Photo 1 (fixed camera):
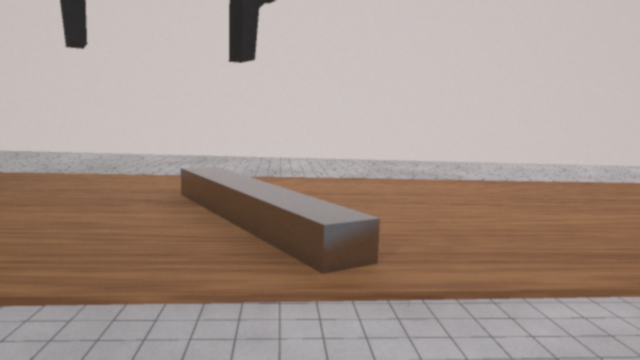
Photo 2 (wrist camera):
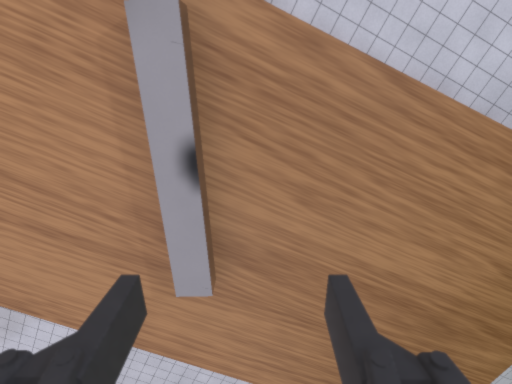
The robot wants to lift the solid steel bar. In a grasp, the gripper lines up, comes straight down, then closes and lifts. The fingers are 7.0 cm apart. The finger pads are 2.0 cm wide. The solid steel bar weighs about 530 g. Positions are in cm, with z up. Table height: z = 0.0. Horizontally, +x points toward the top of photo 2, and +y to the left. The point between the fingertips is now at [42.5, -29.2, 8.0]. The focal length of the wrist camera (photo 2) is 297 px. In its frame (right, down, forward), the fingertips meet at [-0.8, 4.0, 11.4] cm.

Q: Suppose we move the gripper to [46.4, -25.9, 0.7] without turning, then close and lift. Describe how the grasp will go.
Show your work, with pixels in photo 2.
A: Open fingertips: [120, 147] and [245, 147]
Their height above the table: 0.7 cm
Way in: clear.
The fingers overlap it by 1.0 cm from their tips.
Width at the pads: 2.4 cm
Once gripped, the pads press on it head-on.
Weight: about 530 g
Center of mass: [180, 172], 1.4 cm horizontally from the middle of where it's gripped
The pads can hold that.
Answer: It's held firmly, and lifts cleanly.

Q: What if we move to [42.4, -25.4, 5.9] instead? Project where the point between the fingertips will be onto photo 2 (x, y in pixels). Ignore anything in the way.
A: [154, 265]

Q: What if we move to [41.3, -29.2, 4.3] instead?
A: [240, 262]

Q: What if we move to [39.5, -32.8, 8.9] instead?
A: [324, 374]

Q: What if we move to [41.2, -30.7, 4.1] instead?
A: [268, 262]

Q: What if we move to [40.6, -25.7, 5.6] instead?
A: [165, 291]

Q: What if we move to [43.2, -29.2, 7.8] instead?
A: [234, 279]

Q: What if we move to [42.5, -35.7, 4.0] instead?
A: [368, 240]
